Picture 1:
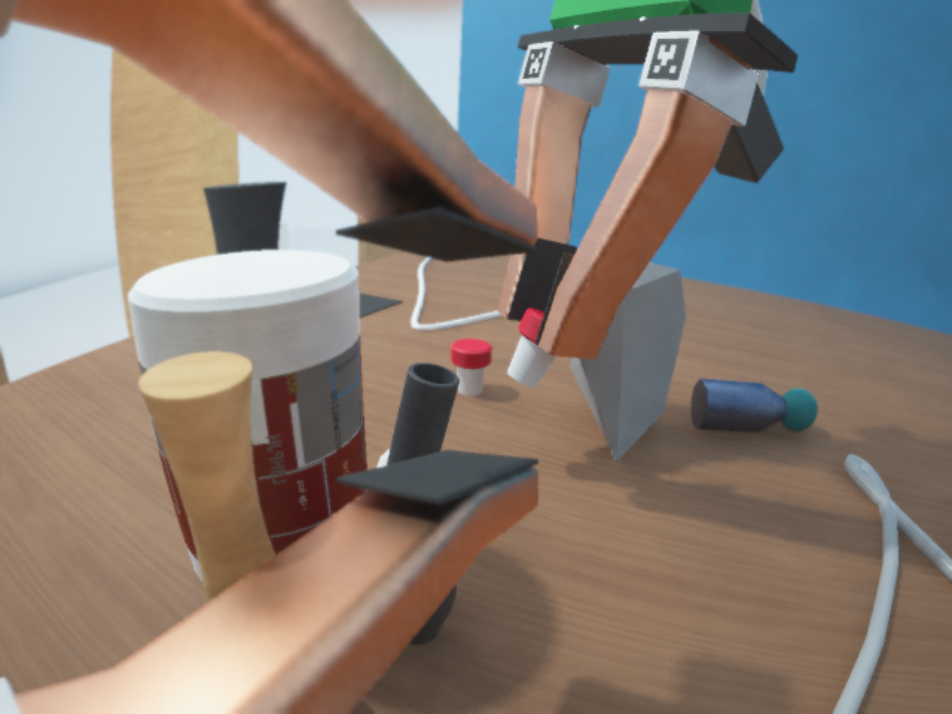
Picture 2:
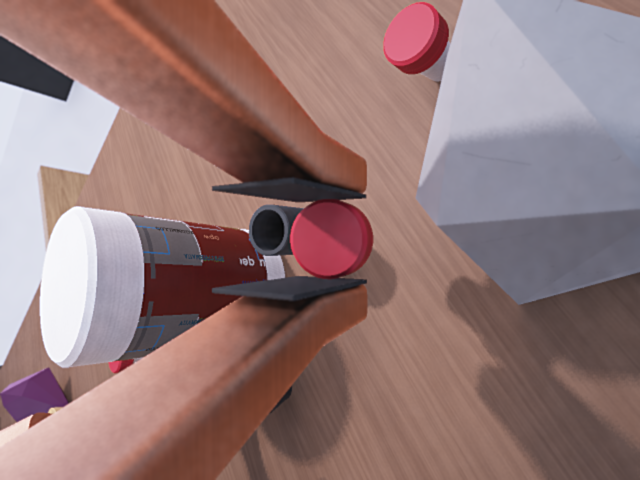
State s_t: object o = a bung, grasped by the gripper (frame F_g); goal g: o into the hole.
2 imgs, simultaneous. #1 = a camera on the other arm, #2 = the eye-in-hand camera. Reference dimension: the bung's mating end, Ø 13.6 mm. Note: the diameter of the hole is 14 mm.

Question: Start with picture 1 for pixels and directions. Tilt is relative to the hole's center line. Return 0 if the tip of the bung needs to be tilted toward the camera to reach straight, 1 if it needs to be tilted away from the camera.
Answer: 1

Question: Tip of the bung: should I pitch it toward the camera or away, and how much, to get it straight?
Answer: Away, 7°

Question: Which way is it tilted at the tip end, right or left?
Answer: left

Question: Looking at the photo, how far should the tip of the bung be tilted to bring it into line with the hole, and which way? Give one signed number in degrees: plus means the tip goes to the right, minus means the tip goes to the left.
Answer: 10°

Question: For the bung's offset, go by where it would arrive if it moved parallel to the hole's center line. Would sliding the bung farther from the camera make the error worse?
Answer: Yes

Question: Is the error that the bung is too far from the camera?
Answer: Yes

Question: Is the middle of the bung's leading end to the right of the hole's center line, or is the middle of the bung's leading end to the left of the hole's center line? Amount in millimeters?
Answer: right, 28.9 mm
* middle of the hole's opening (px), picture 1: (434, 373)
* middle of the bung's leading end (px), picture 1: (522, 379)
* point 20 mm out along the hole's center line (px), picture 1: (448, 317)
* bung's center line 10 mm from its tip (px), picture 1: (535, 354)
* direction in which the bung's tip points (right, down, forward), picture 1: [-0.43, 0.87, 0.24]
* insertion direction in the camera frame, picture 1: [-0.26, 0.90, 0.35]
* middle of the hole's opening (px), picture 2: (267, 230)
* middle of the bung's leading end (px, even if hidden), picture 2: (351, 239)
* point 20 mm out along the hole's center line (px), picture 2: (224, 229)
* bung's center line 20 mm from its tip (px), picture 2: (330, 239)
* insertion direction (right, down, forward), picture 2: [0.52, 0.00, 0.86]
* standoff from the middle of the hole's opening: 1.3 mm
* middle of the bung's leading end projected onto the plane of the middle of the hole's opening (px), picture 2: (353, 239)
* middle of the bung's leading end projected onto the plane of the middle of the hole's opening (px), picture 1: (520, 382)
